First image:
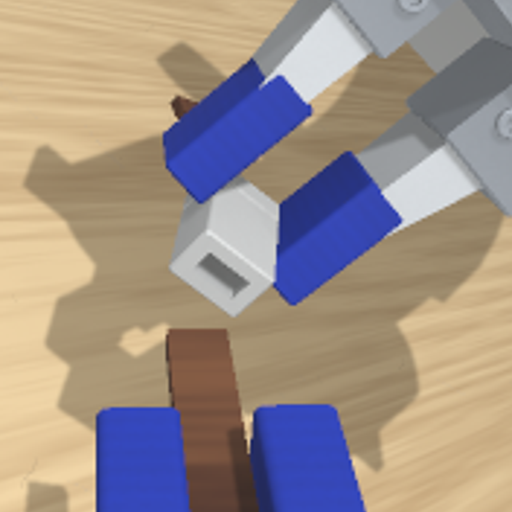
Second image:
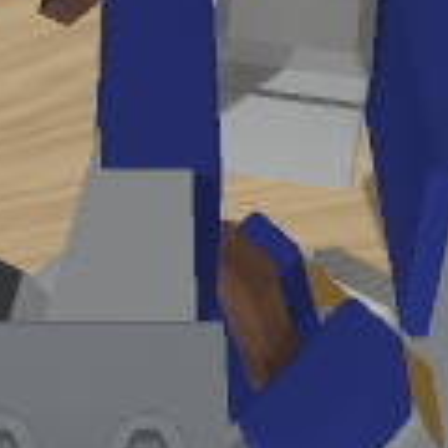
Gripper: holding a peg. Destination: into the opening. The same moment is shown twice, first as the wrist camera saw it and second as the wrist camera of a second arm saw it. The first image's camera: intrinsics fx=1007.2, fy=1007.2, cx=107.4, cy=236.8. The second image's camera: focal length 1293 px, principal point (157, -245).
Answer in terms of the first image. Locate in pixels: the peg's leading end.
(196, 340)
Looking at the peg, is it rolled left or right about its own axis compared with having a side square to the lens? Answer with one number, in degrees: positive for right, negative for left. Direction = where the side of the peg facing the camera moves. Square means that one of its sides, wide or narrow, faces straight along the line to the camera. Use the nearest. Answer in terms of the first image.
9
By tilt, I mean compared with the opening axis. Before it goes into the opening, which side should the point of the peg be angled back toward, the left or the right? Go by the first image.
It should be angled back toward the right.
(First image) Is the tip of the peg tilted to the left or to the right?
The tip is tilted to the left.
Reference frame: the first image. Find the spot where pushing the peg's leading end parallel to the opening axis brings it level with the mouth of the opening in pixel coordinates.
(213, 244)
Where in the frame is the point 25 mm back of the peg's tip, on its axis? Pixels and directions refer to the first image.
(216, 490)
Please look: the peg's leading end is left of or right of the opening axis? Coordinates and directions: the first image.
Left
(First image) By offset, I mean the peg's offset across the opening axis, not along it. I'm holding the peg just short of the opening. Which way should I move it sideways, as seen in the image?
Right.
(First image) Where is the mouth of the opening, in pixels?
(220, 276)
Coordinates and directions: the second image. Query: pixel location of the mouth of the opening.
(285, 134)
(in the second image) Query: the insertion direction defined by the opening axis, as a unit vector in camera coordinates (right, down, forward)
[-0.04, -0.65, -0.76]
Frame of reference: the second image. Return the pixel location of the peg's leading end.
(235, 252)
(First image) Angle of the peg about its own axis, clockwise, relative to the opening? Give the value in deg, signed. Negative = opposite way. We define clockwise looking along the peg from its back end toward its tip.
-37
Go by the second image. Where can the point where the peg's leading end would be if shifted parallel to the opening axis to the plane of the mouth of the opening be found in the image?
(235, 162)
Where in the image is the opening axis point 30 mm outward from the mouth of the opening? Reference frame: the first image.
(199, 408)
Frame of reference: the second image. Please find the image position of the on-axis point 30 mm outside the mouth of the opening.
(277, 248)
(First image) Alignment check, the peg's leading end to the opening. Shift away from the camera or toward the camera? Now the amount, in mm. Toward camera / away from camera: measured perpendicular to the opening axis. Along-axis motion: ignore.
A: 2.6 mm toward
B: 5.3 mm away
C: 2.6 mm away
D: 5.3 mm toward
B
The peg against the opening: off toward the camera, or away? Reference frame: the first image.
toward the camera
